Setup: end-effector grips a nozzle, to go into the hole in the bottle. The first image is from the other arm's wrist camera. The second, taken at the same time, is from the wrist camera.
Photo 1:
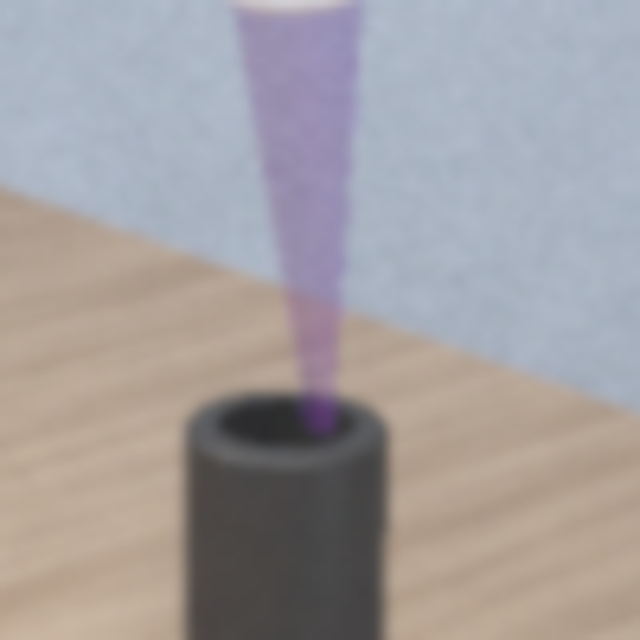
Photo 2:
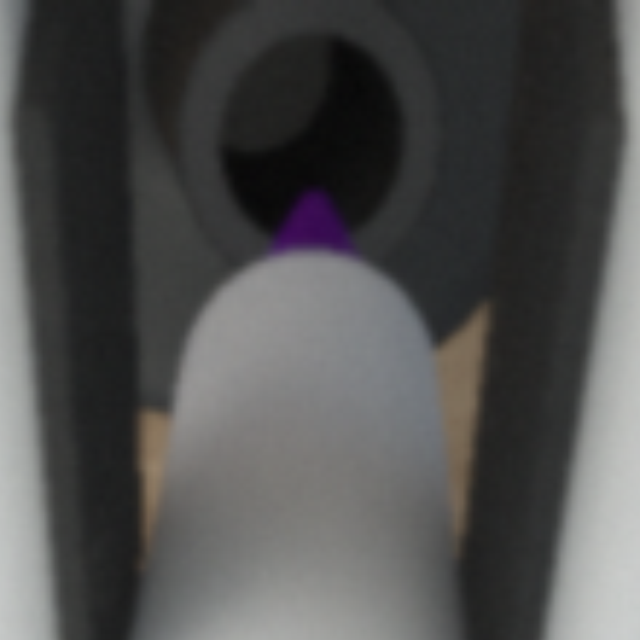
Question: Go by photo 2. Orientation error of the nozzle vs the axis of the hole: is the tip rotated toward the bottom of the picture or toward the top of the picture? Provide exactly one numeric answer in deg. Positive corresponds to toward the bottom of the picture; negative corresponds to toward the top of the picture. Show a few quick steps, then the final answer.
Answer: Tip at (315, 211)
50 mm back along its center line: (306, 442)
If it were straight, that would be at (433, 396)
The difference has a component of 45.4 px toward the bottom of the picture
At about 20.62 px/mm, that's 45.4 / 20.62 = 2.2 mm
Its rear end leans asin(2.2 / 50) = 3° that way, so its tip points toward the top of the picture
Answer: -3
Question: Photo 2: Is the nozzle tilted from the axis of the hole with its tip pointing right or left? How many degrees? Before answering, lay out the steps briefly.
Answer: Tip at (315, 211)
50 mm back along its center line: (306, 442)
If it were straight, that would be at (433, 396)
The difference has a component of 123.3 px left
At about 19.13 px/mm, that's 123.3 / 19.13 = 6.4 mm
Its rear end leans asin(6.4 / 50) = 7° that way, so its tip points right
Answer: 7° right
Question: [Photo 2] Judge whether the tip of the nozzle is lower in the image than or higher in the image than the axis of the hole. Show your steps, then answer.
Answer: Tip at (315, 211), hole at (312, 142)
Gap along the axis ≈ 0.7 mm
Pushed straight in, it lands at (313, 209)
Its miss has a component of 67.0 px toward the bottom of the picture
Scale that way ≈ 16.39 px/mm
Offset = 67.0 / 16.39 = 4.1 mm
Answer: lower
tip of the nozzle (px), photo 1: (320, 425)
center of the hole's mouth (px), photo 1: (286, 423)
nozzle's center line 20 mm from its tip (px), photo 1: (309, 216)
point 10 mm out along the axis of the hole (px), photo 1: (286, 315)
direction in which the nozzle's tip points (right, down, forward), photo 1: [0.05, 0.98, 0.18]
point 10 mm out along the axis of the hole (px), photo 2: (330, 167)
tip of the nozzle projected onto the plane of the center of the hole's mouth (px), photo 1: (320, 434)
